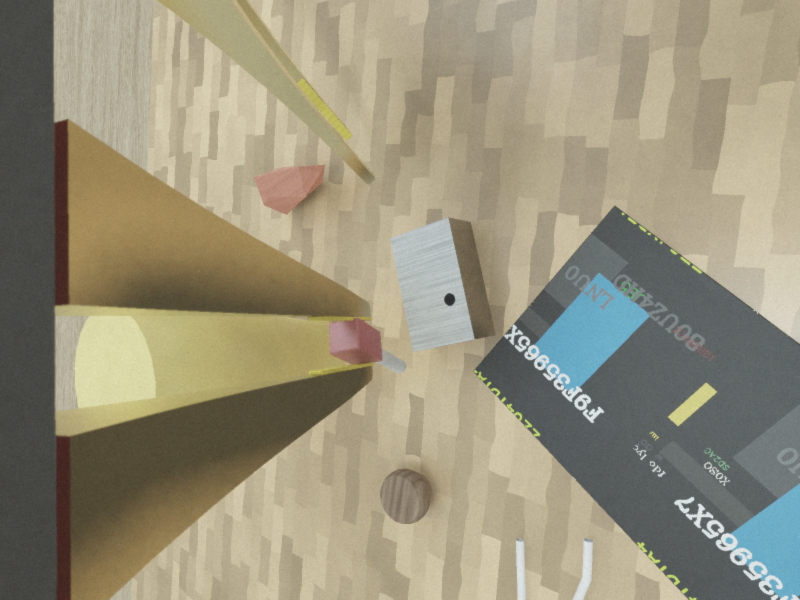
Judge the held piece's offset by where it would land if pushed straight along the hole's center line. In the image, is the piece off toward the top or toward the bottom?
Bottom
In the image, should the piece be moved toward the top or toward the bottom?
Top
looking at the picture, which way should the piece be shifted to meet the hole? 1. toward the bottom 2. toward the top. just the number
2
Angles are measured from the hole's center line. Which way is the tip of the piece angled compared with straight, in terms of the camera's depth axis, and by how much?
Away from the camera, 16°
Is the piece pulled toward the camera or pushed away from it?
pushed
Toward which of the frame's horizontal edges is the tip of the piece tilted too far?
Toward the bottom edge
